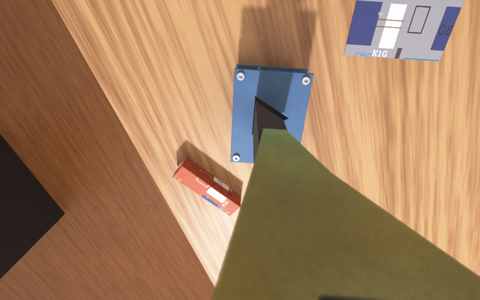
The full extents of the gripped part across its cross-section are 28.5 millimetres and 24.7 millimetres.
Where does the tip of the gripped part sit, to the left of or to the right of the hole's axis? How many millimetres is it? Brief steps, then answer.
Tip at (264, 118), hole at (265, 116)
Gap along the axis ≈ 5.2 mm
Pushed straight in, it lands at (263, 116)
Its miss has a component of 1.5 px left
Scale that way ≈ 1.18 px/mm
Offset = 1.5 / 1.18 = 1.3 mm
=> left, 1.3 mm
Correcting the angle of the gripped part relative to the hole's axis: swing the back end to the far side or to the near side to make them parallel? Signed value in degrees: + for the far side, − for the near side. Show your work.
If it were straight, the gripped part would be seen about 20° from end-on
It's seen about 20° from end-on
Its back end leans 20 - 20 = 0°
=> 0
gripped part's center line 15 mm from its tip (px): (264, 125)
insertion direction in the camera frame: [0.04, -0.45, 0.89]
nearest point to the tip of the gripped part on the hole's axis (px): (265, 118)
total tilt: 0°
